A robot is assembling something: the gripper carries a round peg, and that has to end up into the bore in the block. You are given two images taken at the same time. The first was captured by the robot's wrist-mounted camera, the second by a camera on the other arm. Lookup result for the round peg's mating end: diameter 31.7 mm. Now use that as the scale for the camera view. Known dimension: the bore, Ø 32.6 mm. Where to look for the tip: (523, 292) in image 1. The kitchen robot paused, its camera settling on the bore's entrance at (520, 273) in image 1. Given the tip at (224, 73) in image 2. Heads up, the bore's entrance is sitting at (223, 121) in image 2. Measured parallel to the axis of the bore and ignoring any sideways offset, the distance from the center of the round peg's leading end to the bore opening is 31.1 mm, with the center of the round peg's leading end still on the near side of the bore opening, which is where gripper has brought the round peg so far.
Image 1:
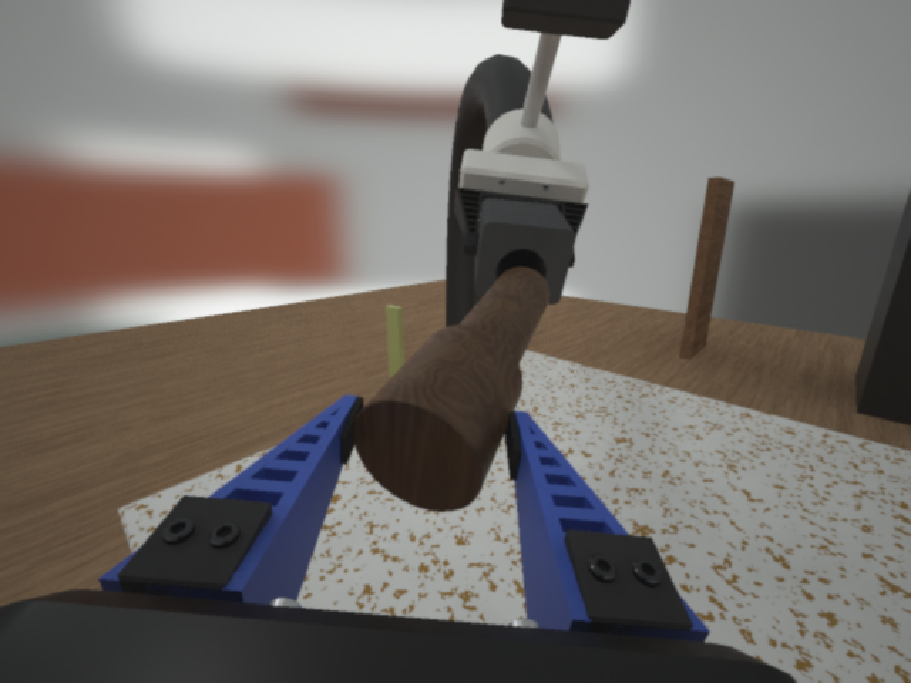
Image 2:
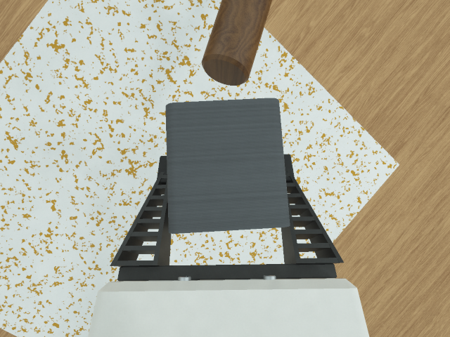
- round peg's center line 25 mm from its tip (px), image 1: (511, 309)
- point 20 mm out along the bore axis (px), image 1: (524, 286)
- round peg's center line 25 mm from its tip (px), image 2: (235, 38)
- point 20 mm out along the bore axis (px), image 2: (222, 91)
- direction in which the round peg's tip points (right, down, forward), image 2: [-0.29, 0.95, -0.10]
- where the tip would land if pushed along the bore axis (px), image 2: (227, 120)
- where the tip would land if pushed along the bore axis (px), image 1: (518, 271)
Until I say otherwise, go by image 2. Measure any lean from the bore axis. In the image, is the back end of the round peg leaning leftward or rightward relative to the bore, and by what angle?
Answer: Rightward, 20°
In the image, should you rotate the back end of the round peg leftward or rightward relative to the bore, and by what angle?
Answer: Leftward, 20°
